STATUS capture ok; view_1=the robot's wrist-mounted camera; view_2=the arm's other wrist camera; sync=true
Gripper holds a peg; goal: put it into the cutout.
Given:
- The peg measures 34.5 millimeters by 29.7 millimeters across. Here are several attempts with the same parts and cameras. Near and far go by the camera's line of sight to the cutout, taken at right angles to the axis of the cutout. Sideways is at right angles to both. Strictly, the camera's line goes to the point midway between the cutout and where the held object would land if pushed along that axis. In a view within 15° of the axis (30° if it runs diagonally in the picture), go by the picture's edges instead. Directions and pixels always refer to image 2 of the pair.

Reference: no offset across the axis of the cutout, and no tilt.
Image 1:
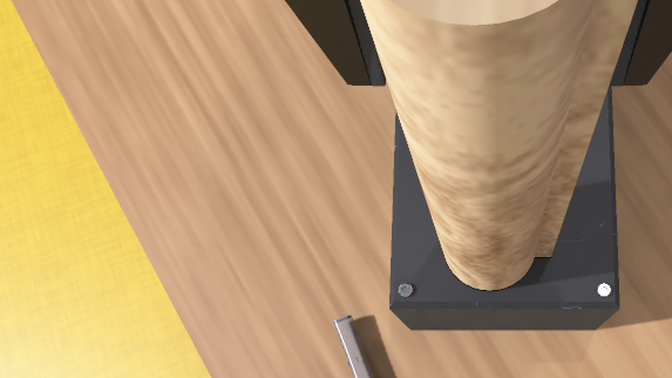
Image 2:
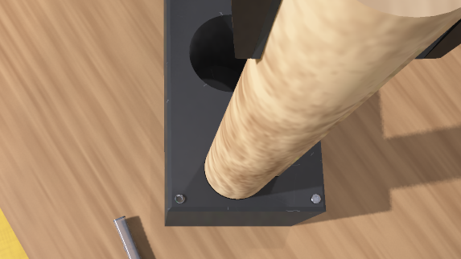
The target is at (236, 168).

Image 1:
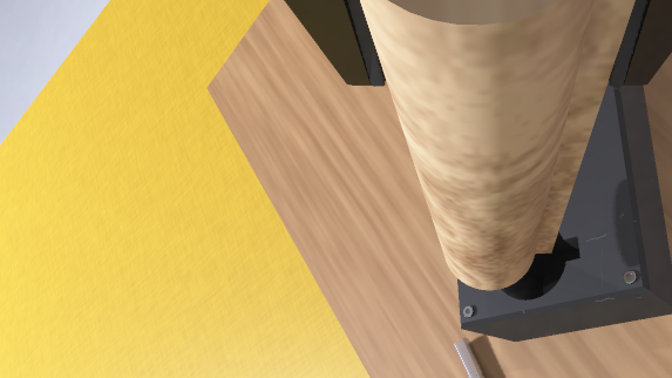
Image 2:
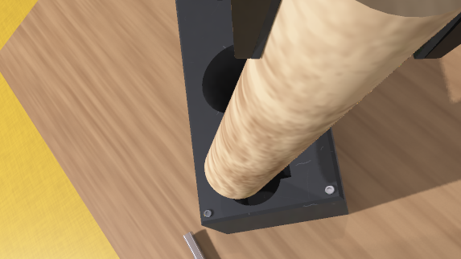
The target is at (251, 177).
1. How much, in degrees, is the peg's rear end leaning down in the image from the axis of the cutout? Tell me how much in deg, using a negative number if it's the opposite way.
0
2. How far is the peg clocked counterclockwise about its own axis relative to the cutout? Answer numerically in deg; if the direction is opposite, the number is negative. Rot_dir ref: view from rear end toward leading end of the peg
-2
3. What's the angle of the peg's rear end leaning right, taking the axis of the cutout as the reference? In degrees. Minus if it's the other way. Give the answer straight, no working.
29
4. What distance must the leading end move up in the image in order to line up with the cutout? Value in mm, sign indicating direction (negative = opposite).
2
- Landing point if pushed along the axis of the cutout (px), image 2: (252, 182)
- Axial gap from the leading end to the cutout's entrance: 30 mm

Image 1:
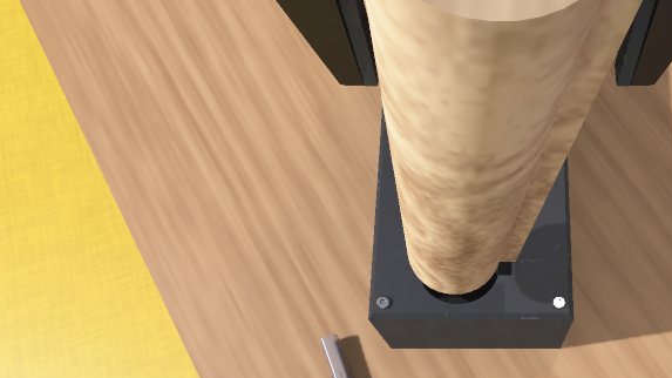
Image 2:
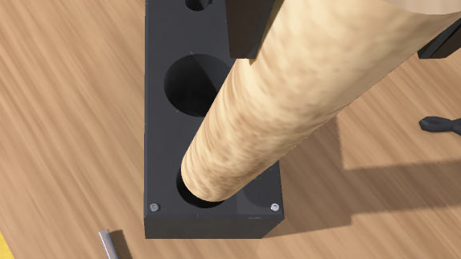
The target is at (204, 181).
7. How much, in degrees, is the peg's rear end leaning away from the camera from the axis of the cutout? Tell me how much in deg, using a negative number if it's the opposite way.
-3
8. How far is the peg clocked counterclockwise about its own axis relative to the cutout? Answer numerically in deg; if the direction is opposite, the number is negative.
1
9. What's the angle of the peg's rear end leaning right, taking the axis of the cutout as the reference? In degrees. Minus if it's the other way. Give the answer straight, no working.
8
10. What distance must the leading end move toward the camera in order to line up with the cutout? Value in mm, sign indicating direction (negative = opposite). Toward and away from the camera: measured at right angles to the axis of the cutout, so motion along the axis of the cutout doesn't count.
-4
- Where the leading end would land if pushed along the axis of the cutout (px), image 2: (205, 189)
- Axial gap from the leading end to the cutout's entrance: 26 mm

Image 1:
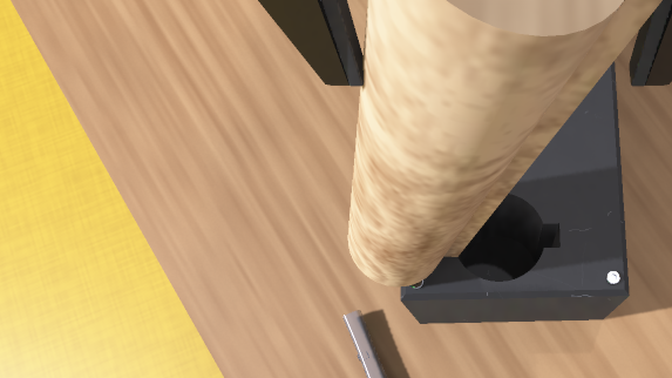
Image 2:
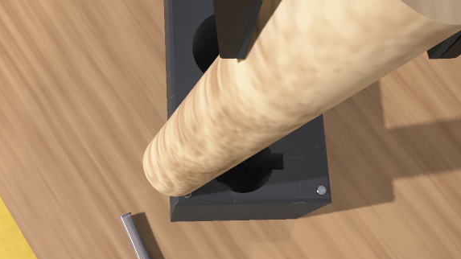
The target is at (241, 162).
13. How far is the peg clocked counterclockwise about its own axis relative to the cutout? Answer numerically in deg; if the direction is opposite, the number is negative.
-1
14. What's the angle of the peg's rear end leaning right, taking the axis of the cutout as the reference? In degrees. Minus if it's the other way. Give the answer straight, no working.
14
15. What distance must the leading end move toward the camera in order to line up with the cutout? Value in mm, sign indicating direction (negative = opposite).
-16
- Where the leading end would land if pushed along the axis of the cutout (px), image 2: (173, 168)
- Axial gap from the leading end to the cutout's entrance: 6 mm

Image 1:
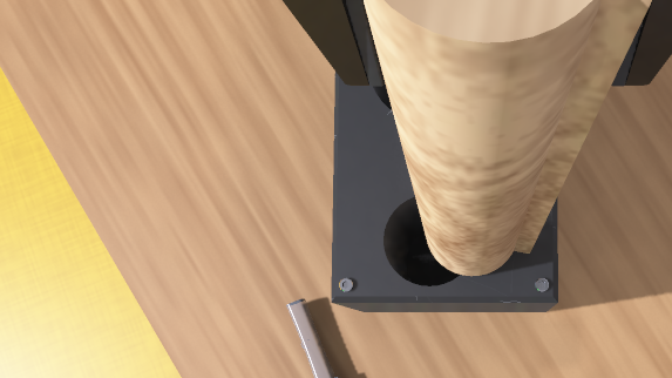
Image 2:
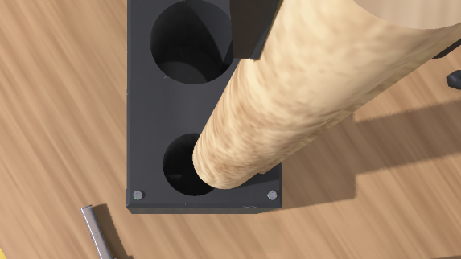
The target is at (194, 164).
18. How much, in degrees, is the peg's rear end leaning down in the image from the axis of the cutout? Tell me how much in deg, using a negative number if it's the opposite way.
-4
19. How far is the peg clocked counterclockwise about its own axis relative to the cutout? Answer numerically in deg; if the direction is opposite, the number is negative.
-11
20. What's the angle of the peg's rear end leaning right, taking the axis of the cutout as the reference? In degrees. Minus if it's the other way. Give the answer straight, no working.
3
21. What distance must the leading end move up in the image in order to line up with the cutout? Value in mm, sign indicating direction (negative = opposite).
-3
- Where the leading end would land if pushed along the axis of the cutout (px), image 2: (223, 158)
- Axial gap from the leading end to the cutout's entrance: 1 mm
